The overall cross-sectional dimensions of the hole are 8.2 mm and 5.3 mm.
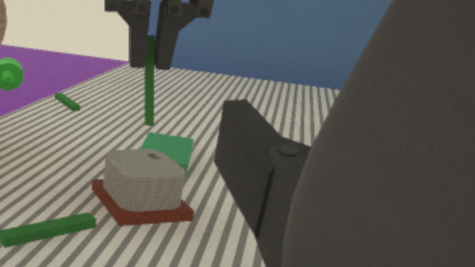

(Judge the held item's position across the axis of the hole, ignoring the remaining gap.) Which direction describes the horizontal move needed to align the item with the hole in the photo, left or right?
Right
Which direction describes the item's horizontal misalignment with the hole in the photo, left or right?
Left
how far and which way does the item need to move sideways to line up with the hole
4.7 mm right
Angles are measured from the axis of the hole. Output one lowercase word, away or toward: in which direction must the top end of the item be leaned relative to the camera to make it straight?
toward
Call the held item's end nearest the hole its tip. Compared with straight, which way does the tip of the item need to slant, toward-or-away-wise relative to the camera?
Away from the camera
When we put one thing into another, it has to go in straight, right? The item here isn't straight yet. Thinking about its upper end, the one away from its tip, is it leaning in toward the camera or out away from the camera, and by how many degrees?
Out away from the camera, 9.2 degrees.
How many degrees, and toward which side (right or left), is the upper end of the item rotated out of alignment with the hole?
6.7° to the left
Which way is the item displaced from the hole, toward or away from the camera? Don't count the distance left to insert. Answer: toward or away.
away
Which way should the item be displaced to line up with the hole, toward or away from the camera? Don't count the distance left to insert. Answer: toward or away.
toward
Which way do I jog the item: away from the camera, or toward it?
toward
